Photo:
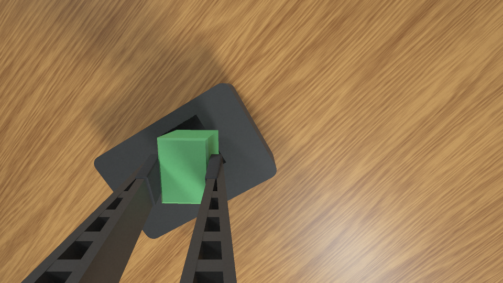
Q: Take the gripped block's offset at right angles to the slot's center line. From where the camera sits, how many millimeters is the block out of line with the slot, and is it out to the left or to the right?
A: 3.2 mm, to the right
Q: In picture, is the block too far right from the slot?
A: Yes
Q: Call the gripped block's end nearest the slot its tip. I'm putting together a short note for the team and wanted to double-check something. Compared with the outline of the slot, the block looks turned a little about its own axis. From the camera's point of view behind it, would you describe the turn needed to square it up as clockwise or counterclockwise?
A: Counterclockwise
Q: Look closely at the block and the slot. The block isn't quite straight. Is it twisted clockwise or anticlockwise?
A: clockwise
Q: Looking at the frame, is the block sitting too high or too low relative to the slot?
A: Too low
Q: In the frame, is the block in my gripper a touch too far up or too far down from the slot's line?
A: down
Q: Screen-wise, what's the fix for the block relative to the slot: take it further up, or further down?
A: Take it further up on the screen.
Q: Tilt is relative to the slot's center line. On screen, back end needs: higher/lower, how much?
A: Lower, 3°
